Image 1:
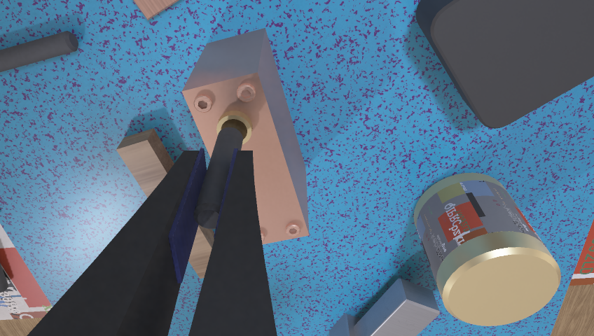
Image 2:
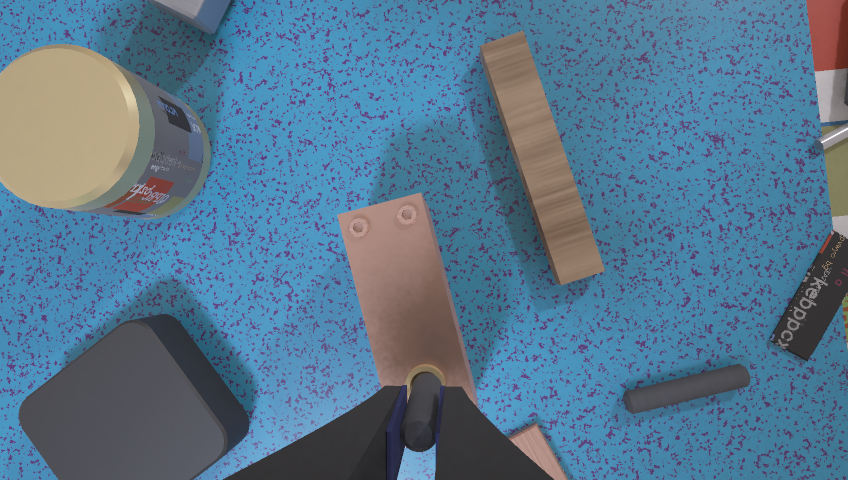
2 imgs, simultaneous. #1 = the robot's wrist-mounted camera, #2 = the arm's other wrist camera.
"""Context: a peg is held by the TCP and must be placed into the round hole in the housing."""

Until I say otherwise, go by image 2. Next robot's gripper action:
Shift the peg 1 mm left and 1 mm down in the image. Then slide it straight in.

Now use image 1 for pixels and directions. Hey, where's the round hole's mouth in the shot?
[234, 130]

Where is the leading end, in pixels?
[230, 136]

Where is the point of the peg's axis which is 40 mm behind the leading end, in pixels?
[212, 209]

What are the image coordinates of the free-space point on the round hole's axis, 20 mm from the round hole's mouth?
[226, 162]

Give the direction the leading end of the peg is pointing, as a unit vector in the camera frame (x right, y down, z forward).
[0.00, -0.54, 0.84]

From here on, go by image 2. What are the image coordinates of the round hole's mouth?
[425, 386]

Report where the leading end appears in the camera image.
[427, 386]

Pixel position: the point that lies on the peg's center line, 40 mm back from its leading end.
[419, 429]

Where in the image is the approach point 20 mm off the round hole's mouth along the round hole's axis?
[421, 402]

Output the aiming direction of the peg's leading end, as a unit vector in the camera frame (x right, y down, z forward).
[0.06, -0.01, 1.00]

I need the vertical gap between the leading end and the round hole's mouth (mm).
3 mm

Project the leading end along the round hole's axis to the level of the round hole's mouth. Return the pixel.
[428, 384]

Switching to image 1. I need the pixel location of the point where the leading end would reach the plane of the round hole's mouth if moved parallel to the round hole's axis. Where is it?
[231, 132]
